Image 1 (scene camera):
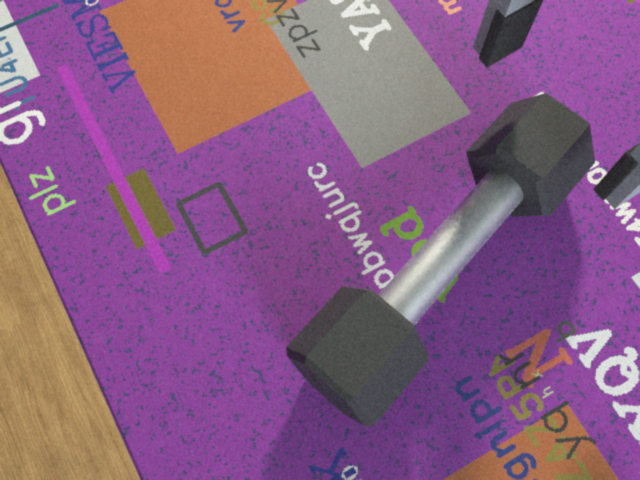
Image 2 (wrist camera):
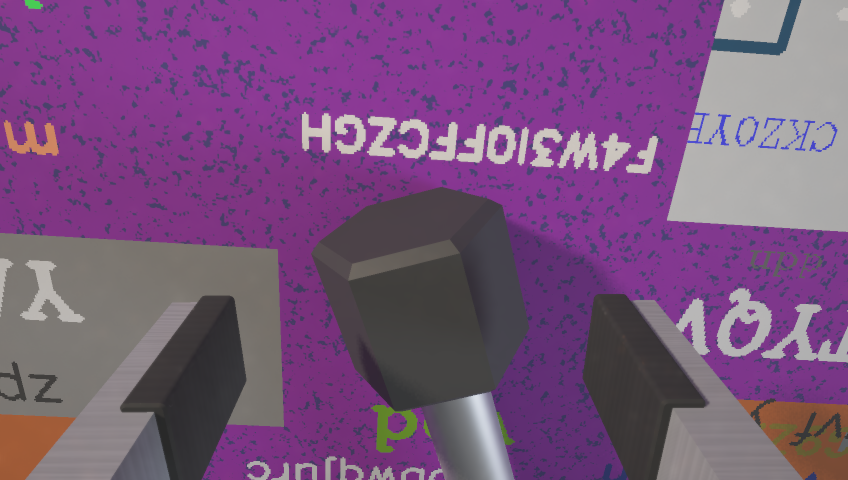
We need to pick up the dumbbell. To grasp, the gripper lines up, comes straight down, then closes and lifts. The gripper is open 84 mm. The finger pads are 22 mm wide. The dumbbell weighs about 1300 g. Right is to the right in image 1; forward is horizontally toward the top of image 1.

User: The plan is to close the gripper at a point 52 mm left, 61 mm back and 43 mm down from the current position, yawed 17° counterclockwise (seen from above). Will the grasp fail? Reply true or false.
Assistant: false
